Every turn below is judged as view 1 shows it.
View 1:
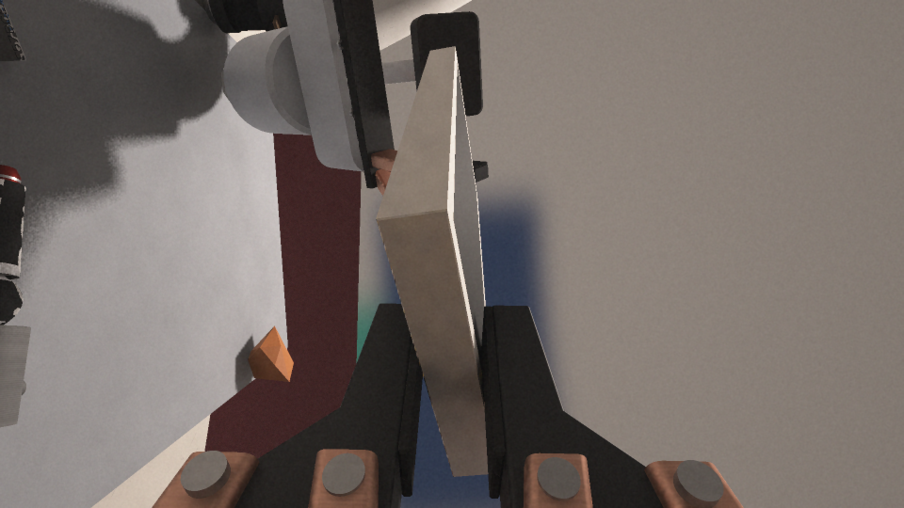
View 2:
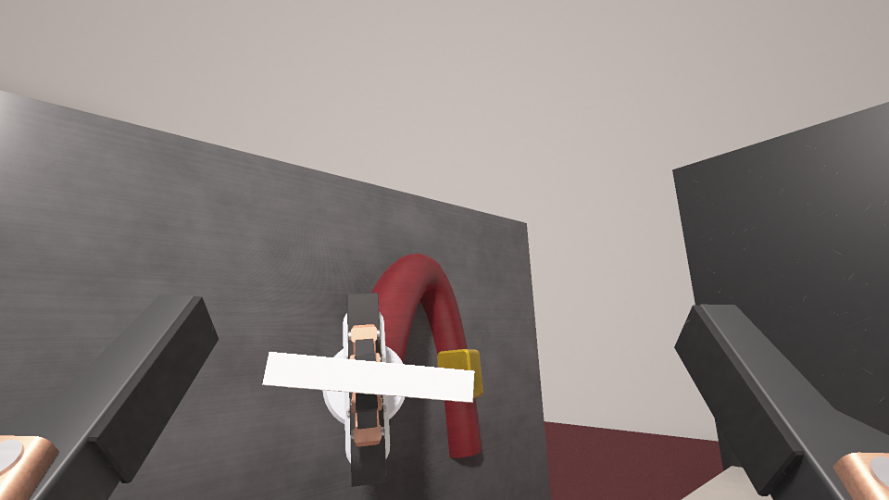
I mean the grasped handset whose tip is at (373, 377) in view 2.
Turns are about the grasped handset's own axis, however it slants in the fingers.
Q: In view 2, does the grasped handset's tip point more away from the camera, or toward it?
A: Toward
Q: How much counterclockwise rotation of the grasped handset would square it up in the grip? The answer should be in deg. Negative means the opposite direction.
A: -10
